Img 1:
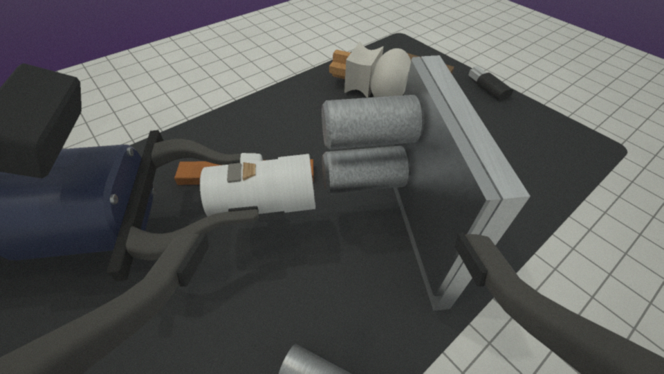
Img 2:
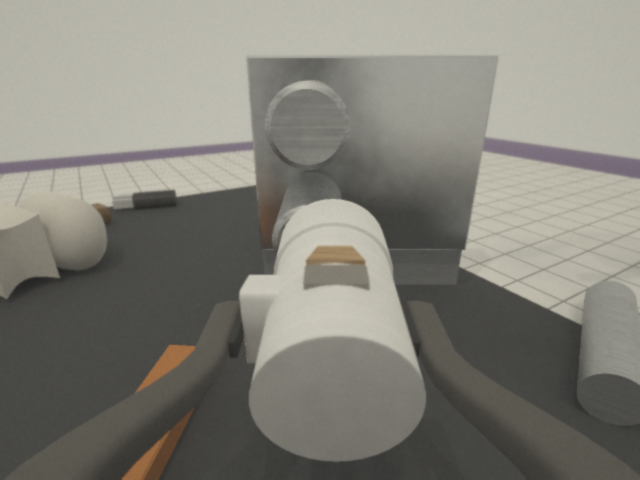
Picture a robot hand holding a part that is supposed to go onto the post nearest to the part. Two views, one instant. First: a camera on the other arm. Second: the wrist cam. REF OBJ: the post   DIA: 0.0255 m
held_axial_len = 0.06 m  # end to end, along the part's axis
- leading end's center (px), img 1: [312, 181]
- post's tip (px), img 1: [324, 173]
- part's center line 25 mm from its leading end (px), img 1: [269, 186]
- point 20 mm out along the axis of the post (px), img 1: [291, 175]
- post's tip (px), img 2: [309, 243]
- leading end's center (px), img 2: [332, 248]
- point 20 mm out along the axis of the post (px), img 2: [306, 271]
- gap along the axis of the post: 8 mm
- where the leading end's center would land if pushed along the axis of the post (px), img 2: [332, 238]
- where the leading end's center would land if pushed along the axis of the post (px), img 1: [325, 180]

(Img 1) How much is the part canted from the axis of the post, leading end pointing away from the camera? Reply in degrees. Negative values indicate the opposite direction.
-2

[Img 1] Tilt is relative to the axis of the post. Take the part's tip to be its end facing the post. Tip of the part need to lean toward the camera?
No

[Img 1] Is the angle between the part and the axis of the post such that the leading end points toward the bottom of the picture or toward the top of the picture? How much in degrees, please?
up, 2°

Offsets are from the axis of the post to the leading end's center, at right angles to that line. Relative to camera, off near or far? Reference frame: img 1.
Near

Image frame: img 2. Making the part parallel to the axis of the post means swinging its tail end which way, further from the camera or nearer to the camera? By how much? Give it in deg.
nearer, 3°

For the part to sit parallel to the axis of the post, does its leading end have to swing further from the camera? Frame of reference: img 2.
yes

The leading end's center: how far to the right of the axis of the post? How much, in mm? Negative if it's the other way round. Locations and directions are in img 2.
8

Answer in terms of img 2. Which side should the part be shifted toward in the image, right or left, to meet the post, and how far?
Left, 8 mm
